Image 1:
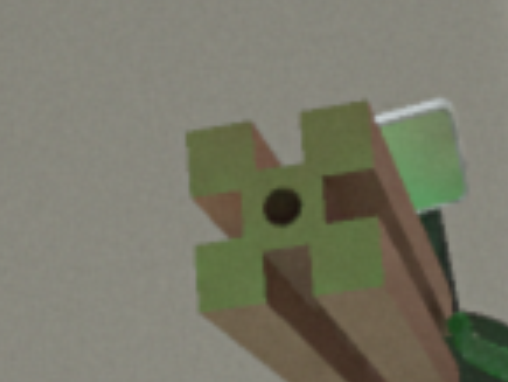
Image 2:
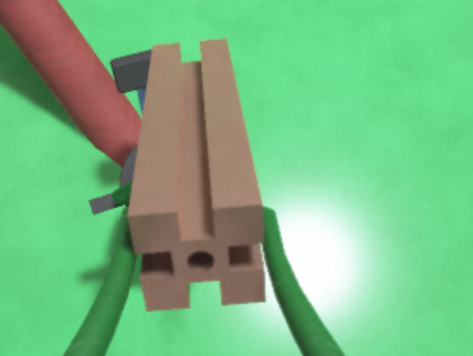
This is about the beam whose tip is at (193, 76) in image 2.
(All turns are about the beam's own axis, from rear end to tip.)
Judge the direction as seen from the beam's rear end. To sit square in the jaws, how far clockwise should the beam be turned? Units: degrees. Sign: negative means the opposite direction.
7
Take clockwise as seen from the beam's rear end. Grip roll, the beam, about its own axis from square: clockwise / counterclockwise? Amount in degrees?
counterclockwise, 7 degrees
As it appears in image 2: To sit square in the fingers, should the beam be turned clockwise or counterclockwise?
clockwise
